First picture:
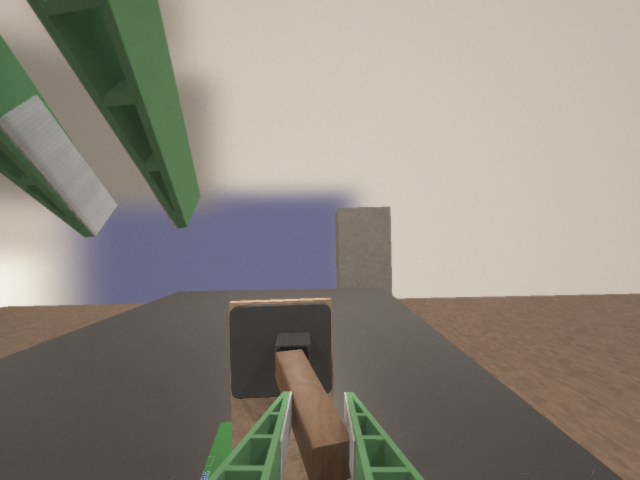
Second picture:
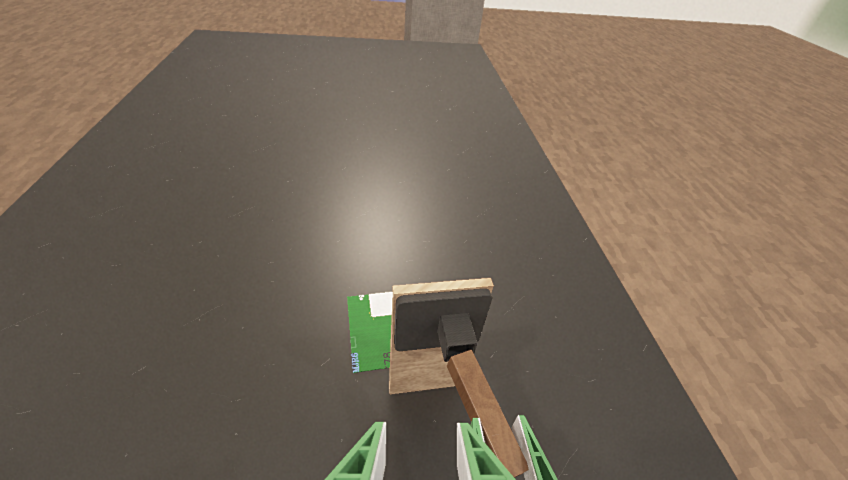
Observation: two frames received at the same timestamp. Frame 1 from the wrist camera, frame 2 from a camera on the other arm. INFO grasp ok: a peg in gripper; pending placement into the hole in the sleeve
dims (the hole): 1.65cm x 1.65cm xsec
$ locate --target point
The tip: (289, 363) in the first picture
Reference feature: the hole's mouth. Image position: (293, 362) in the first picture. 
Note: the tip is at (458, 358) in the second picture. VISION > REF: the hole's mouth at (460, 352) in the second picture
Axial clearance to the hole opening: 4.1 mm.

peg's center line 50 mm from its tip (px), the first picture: (315, 425)
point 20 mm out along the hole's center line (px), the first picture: (292, 377)
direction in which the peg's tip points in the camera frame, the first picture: [-0.30, -0.14, 0.94]
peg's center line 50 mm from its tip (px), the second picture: (496, 439)
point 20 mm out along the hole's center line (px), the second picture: (468, 382)
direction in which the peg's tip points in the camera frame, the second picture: [-0.38, -0.75, 0.55]
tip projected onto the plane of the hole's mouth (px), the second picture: (457, 352)
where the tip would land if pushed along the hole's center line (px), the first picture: (289, 360)
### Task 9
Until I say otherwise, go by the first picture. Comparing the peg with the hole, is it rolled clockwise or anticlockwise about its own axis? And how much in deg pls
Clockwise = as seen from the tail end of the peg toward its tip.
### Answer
clockwise, 2°
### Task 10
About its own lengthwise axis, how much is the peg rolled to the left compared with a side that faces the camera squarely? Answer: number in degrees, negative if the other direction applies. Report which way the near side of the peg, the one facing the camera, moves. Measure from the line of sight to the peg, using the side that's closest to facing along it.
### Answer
-23
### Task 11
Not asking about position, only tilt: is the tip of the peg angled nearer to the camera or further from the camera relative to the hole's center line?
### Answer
nearer
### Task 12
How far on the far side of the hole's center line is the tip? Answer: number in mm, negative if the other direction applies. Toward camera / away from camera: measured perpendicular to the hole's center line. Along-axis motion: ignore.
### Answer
-1
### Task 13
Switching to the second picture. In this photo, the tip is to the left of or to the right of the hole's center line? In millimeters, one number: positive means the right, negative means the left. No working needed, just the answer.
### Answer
-2
